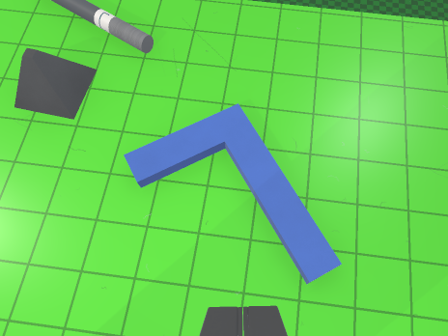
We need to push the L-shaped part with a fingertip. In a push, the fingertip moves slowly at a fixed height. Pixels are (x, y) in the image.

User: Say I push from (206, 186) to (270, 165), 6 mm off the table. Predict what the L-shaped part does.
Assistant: It slides along with almost no turn.
